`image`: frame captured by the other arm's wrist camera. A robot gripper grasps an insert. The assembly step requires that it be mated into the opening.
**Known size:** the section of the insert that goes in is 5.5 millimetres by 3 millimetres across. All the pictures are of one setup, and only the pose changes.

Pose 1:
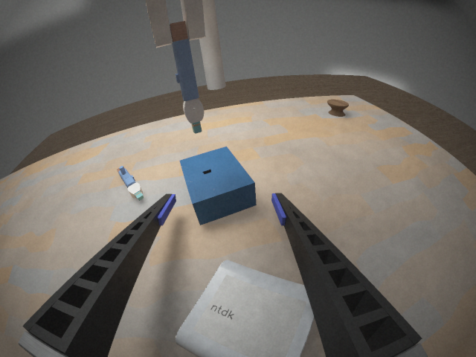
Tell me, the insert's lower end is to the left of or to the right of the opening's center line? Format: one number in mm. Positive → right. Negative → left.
0.0
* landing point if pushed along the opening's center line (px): (207, 171)
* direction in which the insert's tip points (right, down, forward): [0.11, 0.79, 0.61]
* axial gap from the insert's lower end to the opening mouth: 30.5 mm

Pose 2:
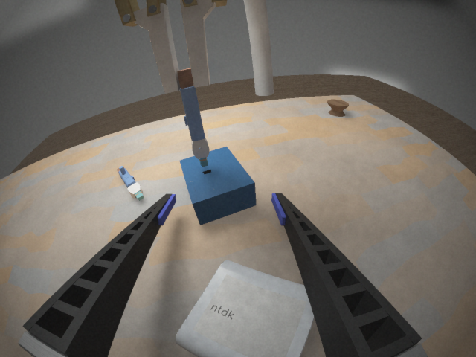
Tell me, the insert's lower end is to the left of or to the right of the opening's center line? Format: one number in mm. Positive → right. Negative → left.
-0.8
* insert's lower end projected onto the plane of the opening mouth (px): (205, 168)
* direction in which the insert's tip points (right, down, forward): [0.11, 0.79, 0.61]
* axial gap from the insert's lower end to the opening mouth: 2.9 mm

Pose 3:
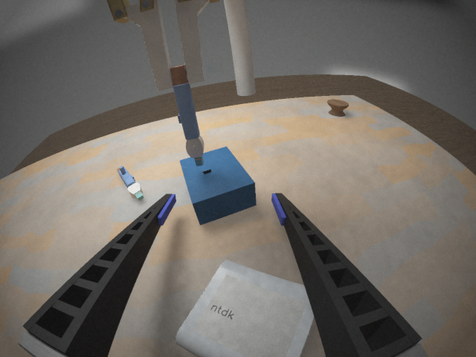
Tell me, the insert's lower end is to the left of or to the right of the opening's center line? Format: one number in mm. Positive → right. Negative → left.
-3.8
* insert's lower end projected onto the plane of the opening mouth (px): (201, 171)
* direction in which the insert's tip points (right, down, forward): [0.11, 0.79, 0.61]
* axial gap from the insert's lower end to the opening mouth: 5.9 mm

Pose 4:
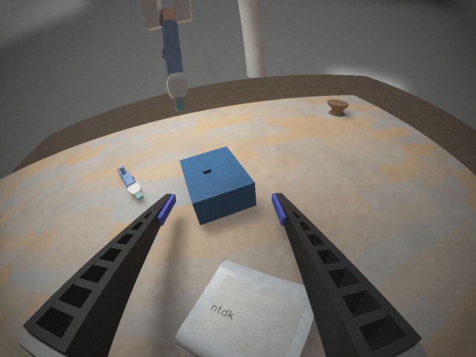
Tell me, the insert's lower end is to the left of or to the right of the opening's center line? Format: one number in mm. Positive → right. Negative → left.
-7.1
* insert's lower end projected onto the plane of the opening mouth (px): (197, 176)
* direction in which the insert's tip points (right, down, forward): [0.14, 0.93, 0.33]
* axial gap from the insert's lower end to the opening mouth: 47.3 mm

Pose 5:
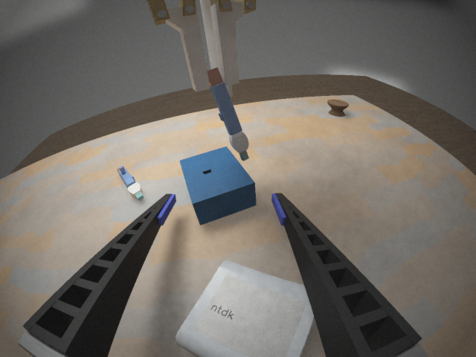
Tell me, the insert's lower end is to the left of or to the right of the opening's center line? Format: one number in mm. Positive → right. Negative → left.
28.1
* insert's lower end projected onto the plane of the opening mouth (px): (245, 160)
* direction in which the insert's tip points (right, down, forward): [0.33, 0.80, 0.50]
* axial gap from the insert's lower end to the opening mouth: 1.1 mm

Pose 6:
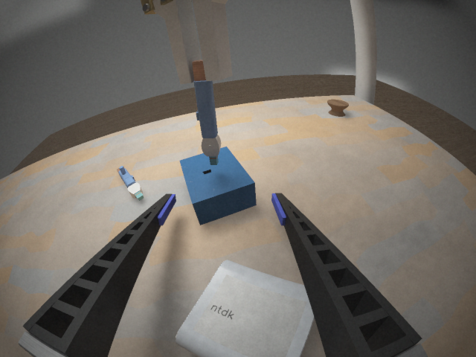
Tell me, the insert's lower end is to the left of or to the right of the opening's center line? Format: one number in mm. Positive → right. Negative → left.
5.7
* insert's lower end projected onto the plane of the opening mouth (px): (215, 172)
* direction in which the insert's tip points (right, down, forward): [0.04, 0.75, 0.66]
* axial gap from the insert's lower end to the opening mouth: 7.3 mm

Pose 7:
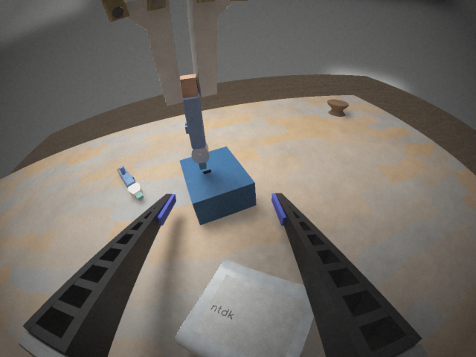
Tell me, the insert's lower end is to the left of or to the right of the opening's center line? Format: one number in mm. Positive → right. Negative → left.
-2.1
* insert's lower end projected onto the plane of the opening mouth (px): (203, 171)
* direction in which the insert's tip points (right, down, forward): [0.00, 0.62, 0.78]
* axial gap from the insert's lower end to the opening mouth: 2.9 mm

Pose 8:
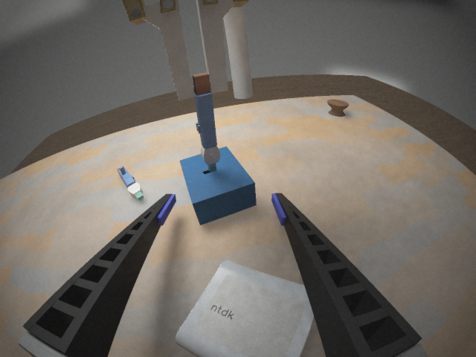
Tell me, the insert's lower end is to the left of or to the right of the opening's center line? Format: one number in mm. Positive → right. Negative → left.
4.1
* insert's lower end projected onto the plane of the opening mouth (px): (213, 170)
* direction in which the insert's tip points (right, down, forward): [0.03, 0.71, 0.70]
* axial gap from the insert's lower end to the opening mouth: 0.4 mm
